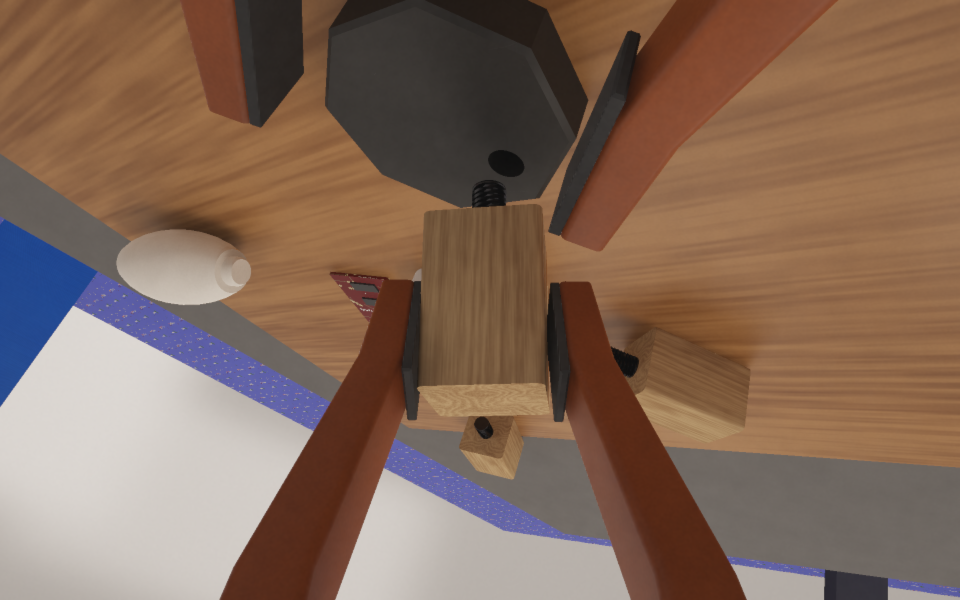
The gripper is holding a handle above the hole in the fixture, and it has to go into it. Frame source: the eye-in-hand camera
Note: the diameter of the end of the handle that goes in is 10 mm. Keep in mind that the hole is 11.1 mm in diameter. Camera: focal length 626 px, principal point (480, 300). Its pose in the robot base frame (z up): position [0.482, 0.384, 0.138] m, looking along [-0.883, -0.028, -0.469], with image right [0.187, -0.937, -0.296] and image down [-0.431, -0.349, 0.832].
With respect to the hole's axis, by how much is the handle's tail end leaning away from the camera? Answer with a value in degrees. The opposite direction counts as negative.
2
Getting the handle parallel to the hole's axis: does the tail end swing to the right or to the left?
Left
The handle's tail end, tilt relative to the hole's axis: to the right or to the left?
Right
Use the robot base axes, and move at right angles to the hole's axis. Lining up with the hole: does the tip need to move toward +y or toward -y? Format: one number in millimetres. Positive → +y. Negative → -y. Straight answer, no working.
-2.0
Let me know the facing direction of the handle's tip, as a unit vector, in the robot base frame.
[0.04, 0.30, -0.95]
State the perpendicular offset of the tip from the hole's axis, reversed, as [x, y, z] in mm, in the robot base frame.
[0.3, -2.0, 0.0]
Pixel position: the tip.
(489, 189)
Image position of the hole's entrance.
(506, 163)
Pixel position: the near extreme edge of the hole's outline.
(510, 151)
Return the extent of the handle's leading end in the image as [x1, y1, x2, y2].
[472, 179, 506, 198]
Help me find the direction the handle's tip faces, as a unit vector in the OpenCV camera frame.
[0.01, -0.91, 0.41]
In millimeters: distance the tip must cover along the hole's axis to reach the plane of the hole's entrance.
10.6 mm
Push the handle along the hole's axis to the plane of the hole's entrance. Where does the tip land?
(499, 162)
